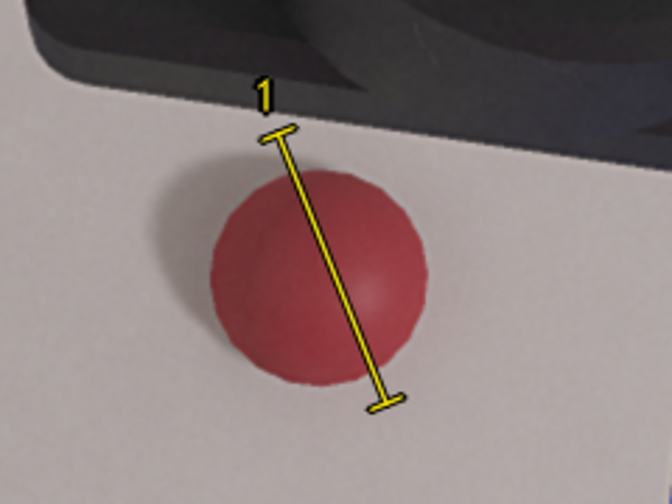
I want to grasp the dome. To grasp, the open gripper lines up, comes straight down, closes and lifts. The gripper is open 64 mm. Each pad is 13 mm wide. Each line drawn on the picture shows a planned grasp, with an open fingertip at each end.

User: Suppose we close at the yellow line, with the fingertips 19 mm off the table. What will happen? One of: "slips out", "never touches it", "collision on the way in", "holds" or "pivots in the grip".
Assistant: slips out
